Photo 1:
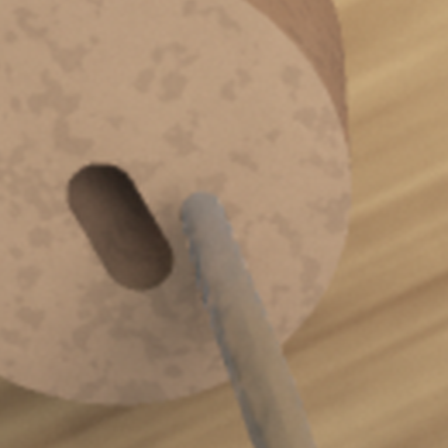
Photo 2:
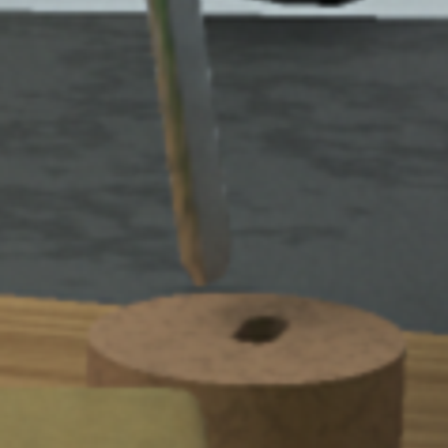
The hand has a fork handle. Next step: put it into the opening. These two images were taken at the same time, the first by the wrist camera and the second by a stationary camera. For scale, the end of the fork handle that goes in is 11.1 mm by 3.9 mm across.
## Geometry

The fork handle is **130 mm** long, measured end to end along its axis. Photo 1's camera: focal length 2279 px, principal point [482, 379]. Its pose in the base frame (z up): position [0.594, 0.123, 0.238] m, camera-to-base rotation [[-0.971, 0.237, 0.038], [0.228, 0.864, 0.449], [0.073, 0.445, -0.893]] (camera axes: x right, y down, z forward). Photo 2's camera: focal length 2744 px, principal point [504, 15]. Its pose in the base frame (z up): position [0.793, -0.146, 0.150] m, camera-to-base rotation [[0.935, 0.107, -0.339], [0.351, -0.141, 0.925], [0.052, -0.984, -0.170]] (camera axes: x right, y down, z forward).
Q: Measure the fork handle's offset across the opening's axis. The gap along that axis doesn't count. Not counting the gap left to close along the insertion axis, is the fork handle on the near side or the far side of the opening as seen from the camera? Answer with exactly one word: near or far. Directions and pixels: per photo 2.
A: far
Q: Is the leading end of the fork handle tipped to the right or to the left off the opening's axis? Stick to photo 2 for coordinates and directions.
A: Right
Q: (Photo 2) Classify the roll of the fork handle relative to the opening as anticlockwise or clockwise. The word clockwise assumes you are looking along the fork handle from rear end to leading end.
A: Clockwise
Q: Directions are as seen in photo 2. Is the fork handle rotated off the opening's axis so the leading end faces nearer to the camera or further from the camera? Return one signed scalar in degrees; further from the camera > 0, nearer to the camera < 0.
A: -3
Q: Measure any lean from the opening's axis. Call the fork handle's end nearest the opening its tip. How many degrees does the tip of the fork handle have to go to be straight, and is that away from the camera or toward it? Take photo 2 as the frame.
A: 3°, away from the camera
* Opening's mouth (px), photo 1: [120, 227]
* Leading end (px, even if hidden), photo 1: [205, 234]
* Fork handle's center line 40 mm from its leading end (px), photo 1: [268, 401]
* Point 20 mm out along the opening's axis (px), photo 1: [104, 316]
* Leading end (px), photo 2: [210, 279]
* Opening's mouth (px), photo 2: [261, 330]
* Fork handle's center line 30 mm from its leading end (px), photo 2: [183, 75]
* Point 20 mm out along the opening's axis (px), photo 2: [266, 194]
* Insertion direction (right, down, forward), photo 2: [-0.05, 0.98, 0.17]
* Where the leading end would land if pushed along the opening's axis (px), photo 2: [209, 320]
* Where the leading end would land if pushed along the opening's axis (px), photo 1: [208, 209]
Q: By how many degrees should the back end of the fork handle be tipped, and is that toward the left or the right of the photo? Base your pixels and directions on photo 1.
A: 8°, toward the left.
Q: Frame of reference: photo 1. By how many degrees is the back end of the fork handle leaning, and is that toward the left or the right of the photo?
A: 8°, toward the right.
